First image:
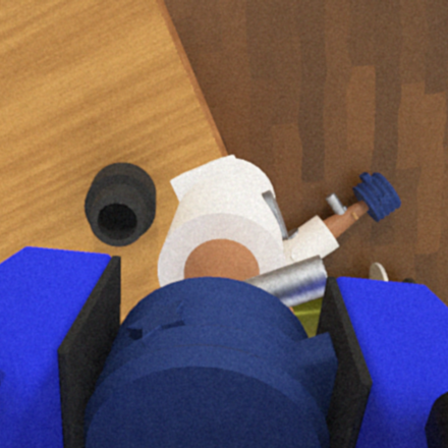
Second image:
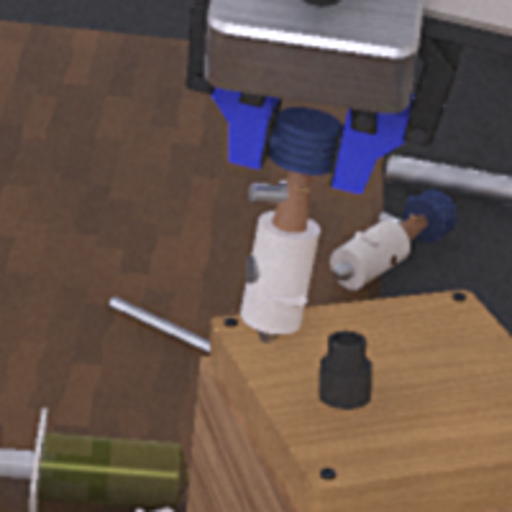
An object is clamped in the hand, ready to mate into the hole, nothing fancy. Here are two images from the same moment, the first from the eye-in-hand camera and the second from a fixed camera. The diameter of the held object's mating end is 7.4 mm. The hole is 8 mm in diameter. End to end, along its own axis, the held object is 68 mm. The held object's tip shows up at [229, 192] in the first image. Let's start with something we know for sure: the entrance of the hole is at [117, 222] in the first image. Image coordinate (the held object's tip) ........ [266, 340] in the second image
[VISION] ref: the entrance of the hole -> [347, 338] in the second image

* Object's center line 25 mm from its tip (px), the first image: [224, 241]
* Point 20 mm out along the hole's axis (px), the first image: [107, 265]
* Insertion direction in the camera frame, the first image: [-0.09, -0.42, 0.90]
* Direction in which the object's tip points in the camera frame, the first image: [0.06, -0.41, 0.91]
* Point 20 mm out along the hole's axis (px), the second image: [349, 274]
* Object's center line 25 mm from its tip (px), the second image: [282, 261]
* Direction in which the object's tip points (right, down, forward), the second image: [-0.17, 0.95, 0.25]
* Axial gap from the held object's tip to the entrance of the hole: 0 mm
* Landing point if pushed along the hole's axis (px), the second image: [266, 341]
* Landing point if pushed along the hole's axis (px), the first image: [229, 191]

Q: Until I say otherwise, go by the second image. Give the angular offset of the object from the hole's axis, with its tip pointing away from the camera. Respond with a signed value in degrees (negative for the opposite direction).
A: 1

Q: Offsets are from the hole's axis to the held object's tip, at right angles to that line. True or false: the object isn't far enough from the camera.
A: True

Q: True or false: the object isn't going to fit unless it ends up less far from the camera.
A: False

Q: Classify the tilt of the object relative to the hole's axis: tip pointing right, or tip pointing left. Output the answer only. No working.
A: Left

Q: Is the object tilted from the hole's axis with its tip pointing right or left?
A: Left
